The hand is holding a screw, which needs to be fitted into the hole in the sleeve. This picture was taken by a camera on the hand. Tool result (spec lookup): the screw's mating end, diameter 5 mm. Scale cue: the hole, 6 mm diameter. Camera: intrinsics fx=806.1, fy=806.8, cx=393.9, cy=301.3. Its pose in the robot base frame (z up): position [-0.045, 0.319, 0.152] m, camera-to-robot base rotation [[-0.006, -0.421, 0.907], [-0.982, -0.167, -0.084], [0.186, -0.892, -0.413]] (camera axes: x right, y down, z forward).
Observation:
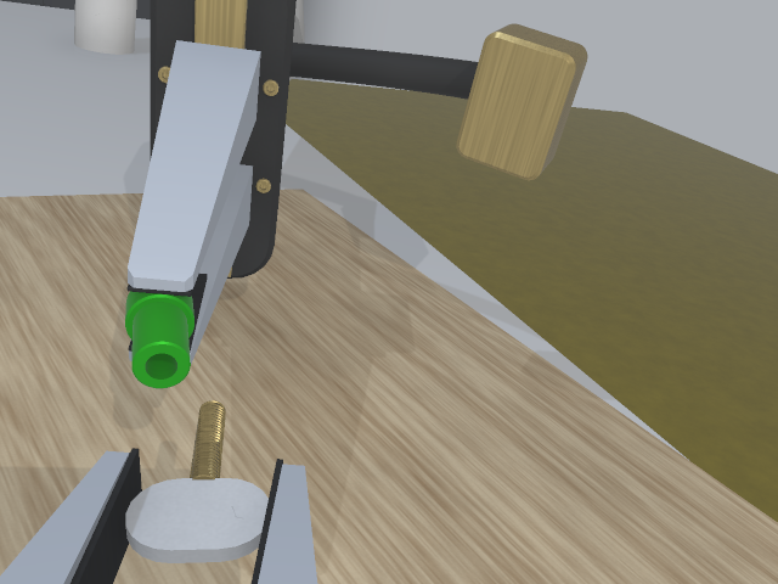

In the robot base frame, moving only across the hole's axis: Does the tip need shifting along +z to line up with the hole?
yes
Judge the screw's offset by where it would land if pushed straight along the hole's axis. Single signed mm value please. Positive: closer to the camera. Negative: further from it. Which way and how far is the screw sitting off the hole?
-4
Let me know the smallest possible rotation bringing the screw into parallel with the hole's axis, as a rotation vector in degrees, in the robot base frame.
[-1, 0, 8]
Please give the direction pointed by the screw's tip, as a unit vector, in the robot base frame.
[0.99, 0.13, 0.06]
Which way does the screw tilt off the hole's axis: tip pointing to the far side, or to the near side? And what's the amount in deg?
0.5 degrees to the far side
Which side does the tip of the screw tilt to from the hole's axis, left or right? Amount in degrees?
7.8 degrees right
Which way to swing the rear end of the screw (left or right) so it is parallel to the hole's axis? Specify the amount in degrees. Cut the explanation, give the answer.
7.8 degrees right
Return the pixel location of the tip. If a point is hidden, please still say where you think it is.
[212, 410]
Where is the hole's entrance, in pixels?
[161, 366]
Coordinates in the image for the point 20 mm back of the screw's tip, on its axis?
[204, 484]
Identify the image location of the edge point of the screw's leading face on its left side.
[199, 410]
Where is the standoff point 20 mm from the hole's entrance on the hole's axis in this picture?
[163, 432]
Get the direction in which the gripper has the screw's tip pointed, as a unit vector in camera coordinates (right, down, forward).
[-0.12, -0.49, 0.86]
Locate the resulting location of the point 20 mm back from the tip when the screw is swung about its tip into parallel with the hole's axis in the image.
[220, 483]
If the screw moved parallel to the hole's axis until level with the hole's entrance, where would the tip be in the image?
[209, 381]
